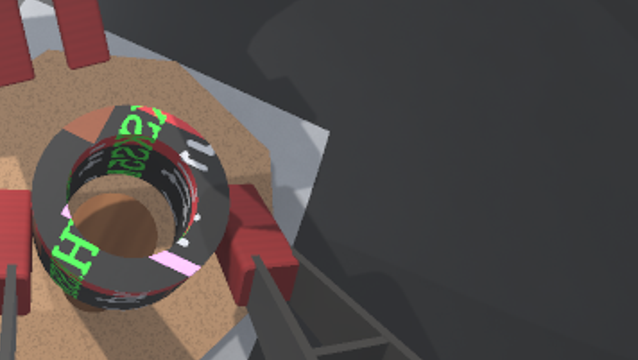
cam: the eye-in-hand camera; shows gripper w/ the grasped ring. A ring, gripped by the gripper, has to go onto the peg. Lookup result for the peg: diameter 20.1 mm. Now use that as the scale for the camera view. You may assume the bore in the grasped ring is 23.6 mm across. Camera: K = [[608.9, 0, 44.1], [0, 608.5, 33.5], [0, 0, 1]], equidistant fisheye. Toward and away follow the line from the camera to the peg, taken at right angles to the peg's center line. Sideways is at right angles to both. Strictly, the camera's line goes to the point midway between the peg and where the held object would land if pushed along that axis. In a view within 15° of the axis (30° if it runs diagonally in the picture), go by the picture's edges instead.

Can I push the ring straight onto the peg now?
Yes. It's lined up and straight, so push it straight on.
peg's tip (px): [113, 234]
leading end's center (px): [119, 226]
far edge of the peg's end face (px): [129, 196]
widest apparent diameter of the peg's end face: 89 px
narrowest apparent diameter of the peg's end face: 84 px
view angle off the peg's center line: 17 degrees
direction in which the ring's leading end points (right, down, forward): [-0.01, 0.56, 0.83]
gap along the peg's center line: 11 mm
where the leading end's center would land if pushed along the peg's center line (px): [113, 239]
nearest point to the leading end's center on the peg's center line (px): [118, 221]
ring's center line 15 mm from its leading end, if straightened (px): [128, 203]
